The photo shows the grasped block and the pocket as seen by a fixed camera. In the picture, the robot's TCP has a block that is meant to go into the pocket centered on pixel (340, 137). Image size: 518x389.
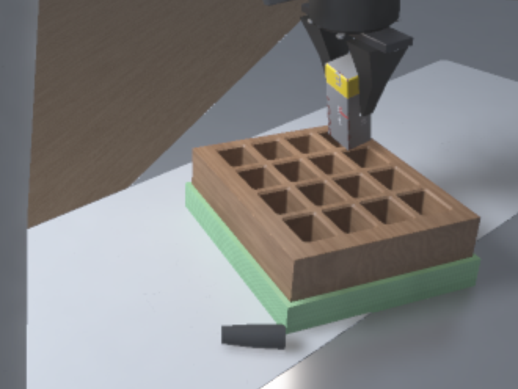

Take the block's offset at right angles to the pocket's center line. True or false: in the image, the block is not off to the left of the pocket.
True

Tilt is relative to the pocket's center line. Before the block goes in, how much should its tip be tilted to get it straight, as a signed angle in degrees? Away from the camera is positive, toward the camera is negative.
-15°

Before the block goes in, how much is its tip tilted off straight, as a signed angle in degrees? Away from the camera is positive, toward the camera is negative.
+15°

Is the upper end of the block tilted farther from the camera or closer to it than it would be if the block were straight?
closer

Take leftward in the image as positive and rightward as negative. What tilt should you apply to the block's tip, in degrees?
6°
